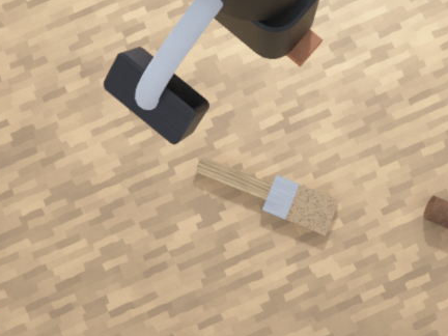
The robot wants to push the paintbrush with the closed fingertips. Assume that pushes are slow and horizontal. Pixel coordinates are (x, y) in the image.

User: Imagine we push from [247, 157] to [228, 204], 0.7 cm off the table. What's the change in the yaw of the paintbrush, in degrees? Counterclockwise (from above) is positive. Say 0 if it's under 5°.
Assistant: 35

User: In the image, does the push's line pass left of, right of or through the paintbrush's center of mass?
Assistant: Left of it

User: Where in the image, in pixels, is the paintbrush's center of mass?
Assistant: [274, 194]
